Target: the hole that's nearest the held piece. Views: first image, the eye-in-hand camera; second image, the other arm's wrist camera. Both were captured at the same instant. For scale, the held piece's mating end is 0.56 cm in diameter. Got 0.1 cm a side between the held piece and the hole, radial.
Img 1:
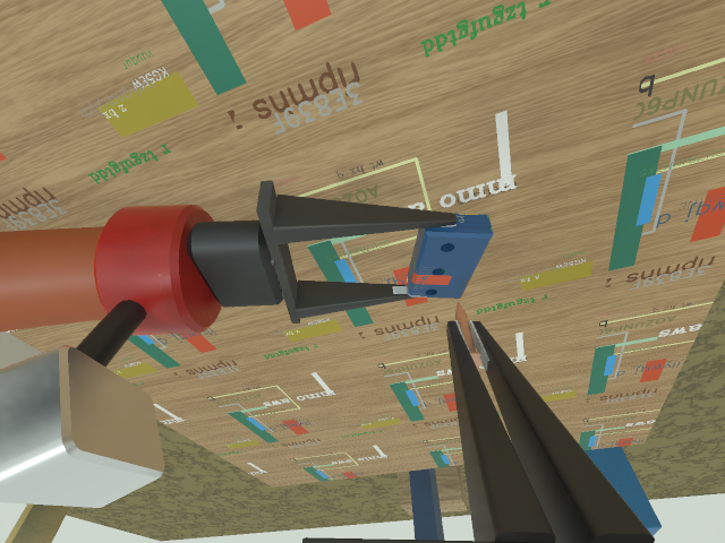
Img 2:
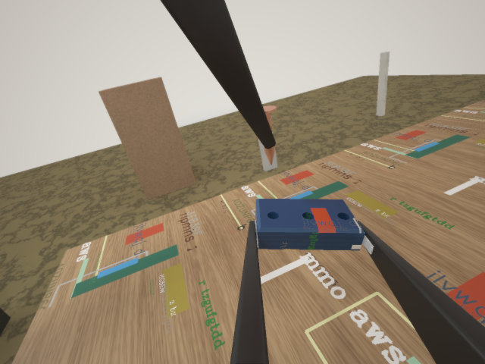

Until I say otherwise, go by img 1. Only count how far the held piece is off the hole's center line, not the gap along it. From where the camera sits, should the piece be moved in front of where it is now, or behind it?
behind
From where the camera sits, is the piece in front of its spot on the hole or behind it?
in front
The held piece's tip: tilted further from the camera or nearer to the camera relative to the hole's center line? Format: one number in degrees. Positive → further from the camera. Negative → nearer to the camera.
9
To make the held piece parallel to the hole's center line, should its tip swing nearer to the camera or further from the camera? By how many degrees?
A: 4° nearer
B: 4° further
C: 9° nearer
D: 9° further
C
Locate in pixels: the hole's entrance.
(447, 247)
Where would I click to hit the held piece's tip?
(458, 302)
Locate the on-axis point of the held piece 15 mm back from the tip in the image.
(463, 327)
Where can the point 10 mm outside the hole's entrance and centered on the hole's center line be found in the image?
(449, 262)
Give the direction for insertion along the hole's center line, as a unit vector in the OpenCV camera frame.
[0.02, -0.81, 0.58]
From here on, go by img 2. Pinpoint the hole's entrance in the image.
(273, 215)
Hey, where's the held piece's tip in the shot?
(271, 164)
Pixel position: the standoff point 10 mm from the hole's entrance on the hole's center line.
(274, 202)
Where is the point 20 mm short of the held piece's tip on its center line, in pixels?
(267, 131)
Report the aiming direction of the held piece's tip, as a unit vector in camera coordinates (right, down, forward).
[0.17, 0.86, 0.48]
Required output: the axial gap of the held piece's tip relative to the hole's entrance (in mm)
36.4
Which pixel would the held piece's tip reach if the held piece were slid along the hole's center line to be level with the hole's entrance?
(268, 215)
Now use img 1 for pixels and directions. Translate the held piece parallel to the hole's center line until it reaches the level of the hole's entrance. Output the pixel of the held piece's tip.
(448, 244)
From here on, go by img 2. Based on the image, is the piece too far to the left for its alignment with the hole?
Yes
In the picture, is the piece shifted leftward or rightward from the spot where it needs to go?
It's shifted leftward.
